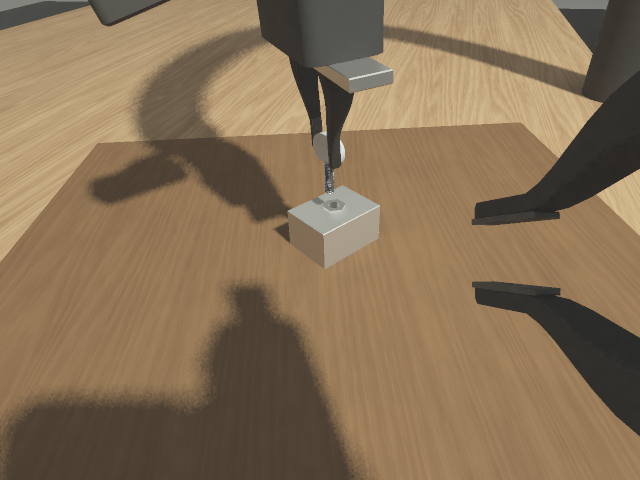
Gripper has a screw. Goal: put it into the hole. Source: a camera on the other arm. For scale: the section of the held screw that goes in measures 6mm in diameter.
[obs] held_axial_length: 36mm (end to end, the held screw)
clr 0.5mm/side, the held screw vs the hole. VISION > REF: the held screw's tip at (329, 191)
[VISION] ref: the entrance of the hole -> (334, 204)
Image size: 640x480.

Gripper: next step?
Shift the screw 2.7 mm right and 2.7 mm away from the camera. Then slide it straight in.
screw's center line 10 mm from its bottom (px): (329, 176)
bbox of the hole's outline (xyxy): [328, 202, 339, 208]
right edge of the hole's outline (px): (339, 204)
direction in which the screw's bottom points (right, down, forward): [0.03, 0.81, 0.58]
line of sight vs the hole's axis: 57.7°
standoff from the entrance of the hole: 11.4 mm
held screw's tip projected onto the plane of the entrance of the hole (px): (329, 207)
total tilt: 1.1°
